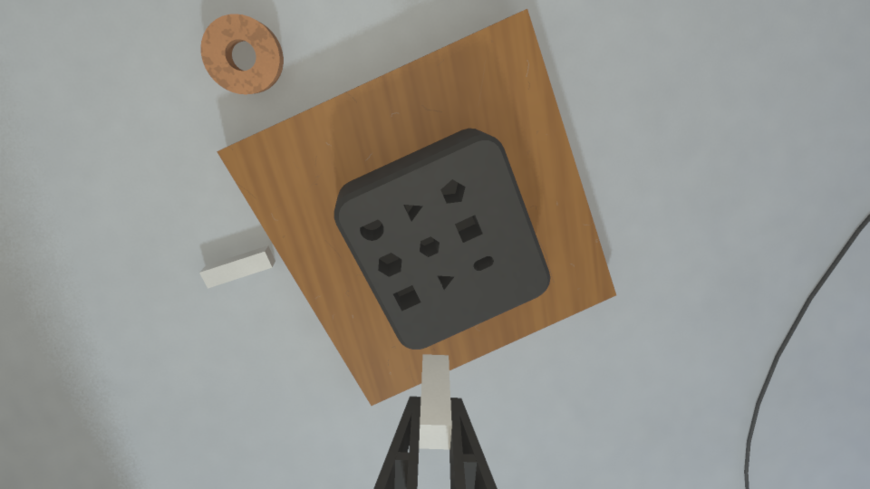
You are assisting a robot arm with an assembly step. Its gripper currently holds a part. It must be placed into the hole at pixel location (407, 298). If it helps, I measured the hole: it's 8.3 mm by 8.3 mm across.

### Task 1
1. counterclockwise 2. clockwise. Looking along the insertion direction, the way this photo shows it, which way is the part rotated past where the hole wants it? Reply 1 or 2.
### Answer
2

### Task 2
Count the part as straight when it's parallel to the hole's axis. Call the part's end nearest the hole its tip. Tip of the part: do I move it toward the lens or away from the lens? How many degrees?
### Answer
Away from the lens, 2°

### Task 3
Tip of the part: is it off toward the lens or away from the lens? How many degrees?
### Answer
Toward the lens, 2°

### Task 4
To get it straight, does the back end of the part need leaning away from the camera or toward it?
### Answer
Toward the camera

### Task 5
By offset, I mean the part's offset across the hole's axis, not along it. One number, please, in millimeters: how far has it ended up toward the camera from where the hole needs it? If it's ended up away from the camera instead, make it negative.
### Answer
-3.4 mm

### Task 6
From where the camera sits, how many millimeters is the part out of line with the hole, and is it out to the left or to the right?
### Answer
4.5 mm, to the right

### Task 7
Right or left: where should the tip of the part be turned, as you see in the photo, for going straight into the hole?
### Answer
left

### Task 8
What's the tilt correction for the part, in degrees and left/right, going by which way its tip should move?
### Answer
8° left

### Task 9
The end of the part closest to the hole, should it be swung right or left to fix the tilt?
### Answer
It should be swung left.
